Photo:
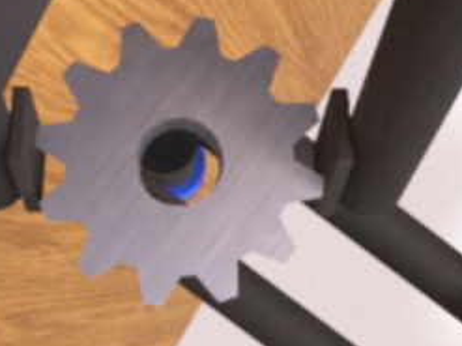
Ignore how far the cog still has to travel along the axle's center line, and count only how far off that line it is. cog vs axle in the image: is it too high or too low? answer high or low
low
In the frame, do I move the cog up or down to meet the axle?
up
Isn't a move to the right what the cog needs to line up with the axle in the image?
No
